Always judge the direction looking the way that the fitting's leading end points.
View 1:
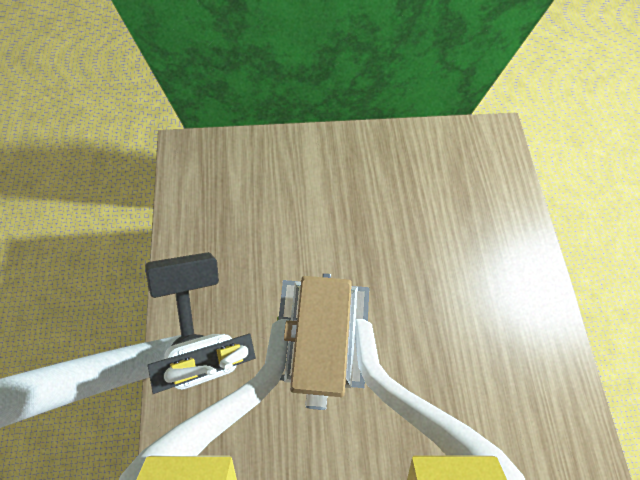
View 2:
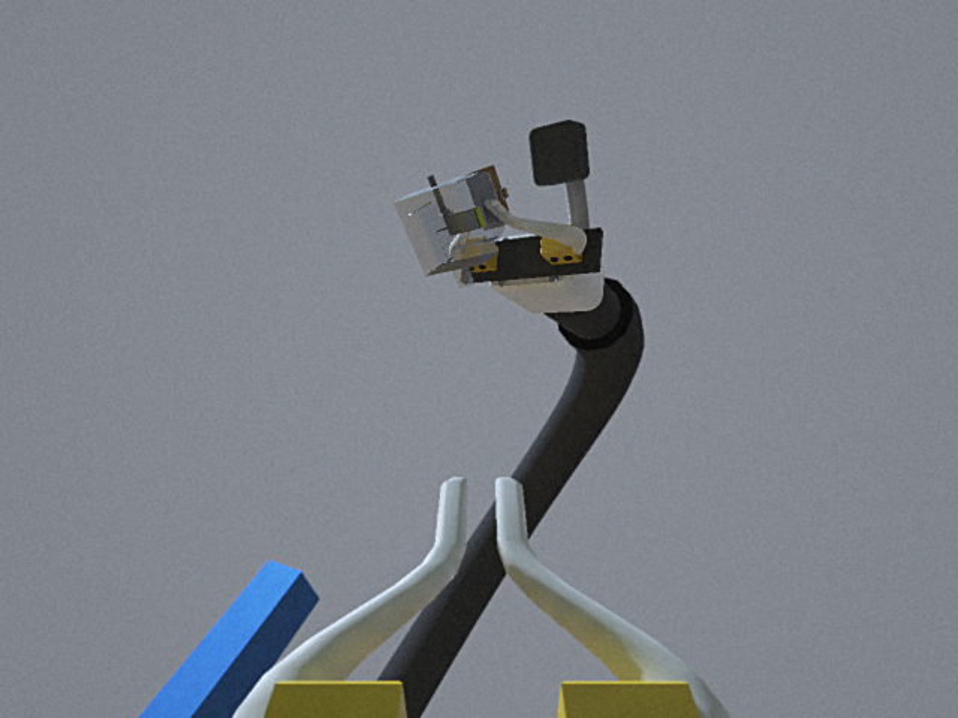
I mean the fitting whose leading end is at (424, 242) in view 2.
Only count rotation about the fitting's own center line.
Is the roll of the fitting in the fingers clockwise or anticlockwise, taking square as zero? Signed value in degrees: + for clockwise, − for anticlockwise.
5
